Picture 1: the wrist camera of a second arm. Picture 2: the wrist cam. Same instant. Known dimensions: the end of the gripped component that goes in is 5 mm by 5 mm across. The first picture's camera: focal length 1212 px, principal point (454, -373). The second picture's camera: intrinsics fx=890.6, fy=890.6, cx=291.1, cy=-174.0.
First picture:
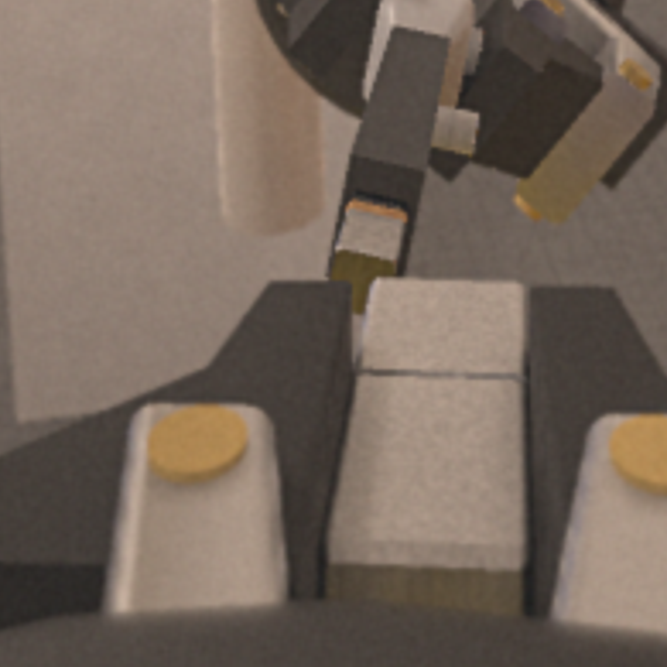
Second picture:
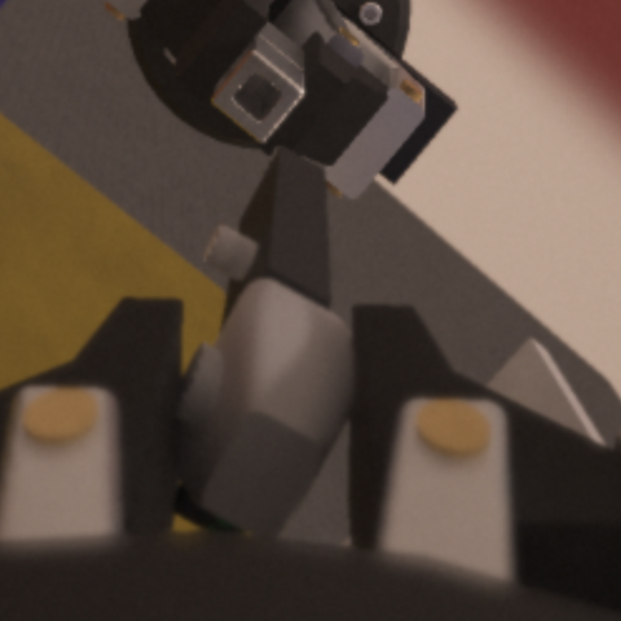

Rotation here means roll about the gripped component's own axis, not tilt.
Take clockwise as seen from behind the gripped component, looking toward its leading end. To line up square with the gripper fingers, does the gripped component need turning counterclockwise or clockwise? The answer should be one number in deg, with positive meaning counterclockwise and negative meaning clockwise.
27
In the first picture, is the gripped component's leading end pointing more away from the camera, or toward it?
Toward
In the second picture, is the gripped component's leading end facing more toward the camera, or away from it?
Away
